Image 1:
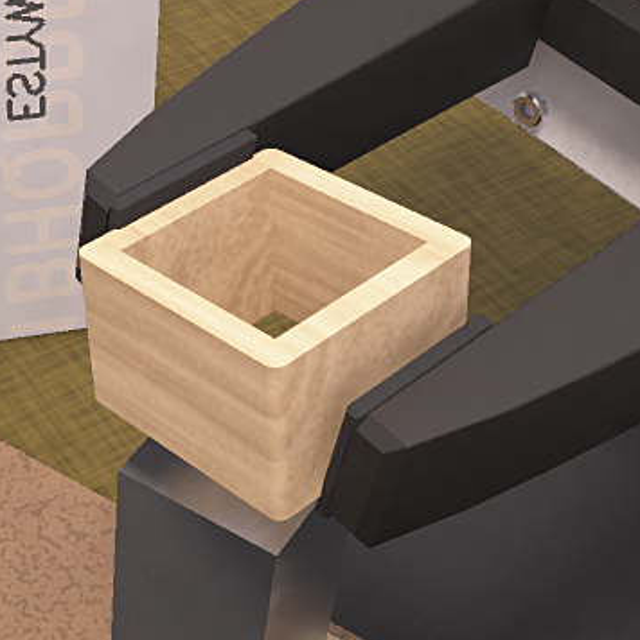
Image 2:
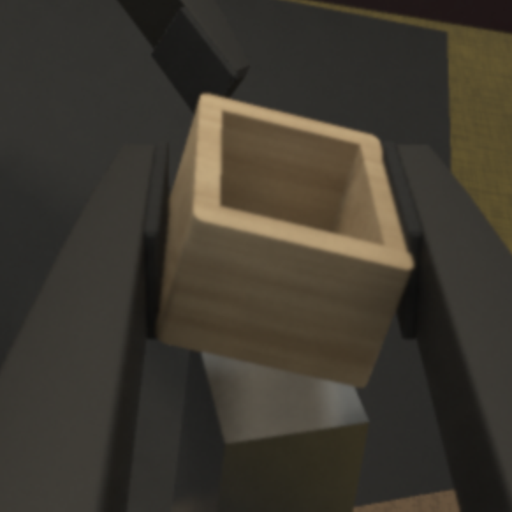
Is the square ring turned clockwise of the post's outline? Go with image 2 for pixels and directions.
Yes.

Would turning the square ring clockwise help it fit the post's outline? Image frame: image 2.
No.

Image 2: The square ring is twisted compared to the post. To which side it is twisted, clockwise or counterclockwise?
Clockwise

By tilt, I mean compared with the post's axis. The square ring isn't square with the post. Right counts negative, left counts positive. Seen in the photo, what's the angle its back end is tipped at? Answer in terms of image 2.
-9°

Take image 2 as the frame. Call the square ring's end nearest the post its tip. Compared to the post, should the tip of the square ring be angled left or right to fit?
Right.

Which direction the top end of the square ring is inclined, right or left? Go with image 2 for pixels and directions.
It is inclined to the right.

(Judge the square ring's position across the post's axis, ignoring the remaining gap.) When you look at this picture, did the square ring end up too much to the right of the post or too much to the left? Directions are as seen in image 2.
left

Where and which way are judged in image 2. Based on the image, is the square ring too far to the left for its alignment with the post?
Yes

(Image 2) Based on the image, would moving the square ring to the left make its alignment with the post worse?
Yes
